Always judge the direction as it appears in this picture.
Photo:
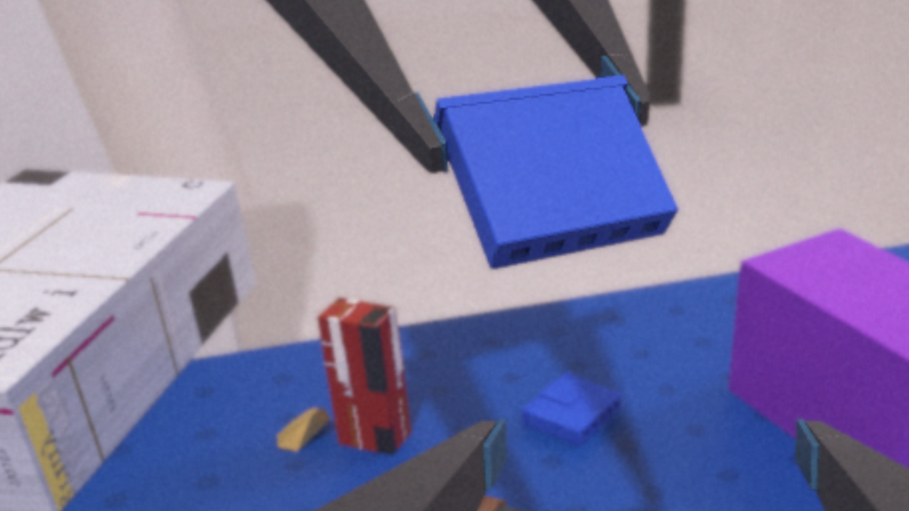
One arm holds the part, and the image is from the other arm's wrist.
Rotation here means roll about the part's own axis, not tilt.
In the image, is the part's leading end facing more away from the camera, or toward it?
Toward

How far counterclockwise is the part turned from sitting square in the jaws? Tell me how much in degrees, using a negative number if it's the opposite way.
-5
